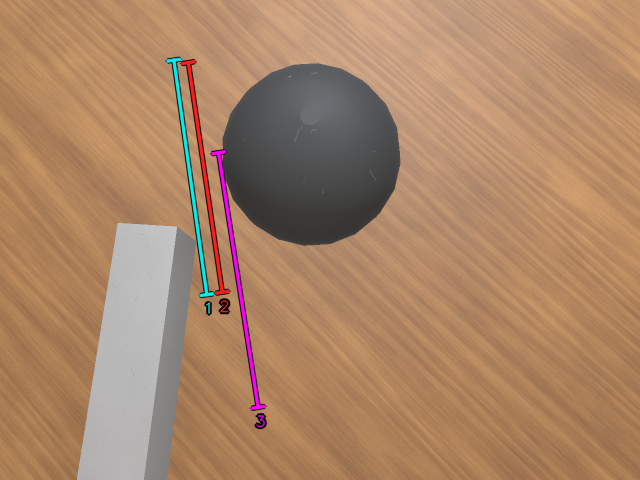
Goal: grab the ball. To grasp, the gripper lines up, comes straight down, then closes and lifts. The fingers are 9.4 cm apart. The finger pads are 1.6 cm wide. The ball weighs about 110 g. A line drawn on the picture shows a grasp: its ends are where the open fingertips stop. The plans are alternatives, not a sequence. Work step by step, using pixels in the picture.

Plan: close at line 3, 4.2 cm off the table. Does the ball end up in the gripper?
Open fingertips: (218, 152) and (258, 407)
Way in: a finger hits the ball at (235, 127).
Answer: No.

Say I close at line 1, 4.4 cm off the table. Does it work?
Open fingertips: (173, 60) and (206, 294)
Way in: clear.
Between the pads: nothing. They close 0.5 cm to the side of it.
Answer: No.
